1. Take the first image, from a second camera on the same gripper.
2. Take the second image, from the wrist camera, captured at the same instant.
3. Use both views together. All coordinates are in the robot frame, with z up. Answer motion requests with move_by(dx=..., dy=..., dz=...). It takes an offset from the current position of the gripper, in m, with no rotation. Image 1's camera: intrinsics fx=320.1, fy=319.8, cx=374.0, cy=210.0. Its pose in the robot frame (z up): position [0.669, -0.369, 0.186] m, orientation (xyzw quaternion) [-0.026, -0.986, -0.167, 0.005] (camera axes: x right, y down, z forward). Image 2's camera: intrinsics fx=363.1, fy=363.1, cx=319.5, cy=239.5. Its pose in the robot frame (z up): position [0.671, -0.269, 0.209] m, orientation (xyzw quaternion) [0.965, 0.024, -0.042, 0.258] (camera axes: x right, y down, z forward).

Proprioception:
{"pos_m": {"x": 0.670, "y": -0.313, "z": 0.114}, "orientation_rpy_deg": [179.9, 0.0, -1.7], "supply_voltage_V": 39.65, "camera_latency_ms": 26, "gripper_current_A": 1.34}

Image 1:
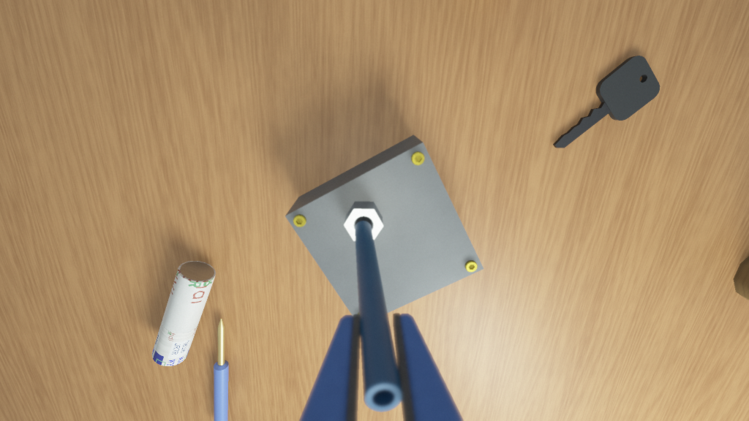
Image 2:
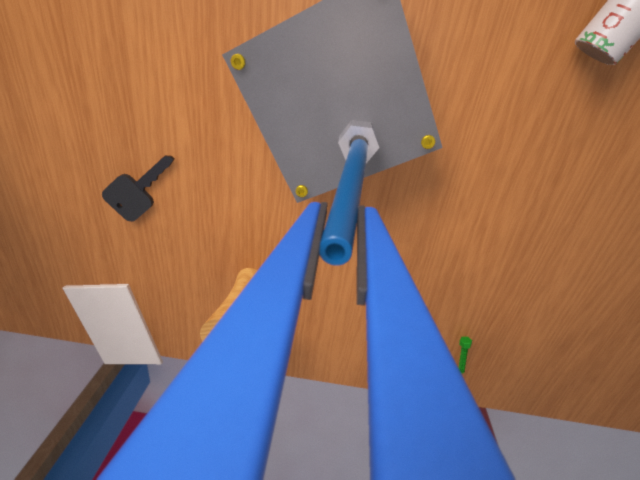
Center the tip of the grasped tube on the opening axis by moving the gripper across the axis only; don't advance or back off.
move_by(dx=0.000, dy=0.000, dz=0.000)
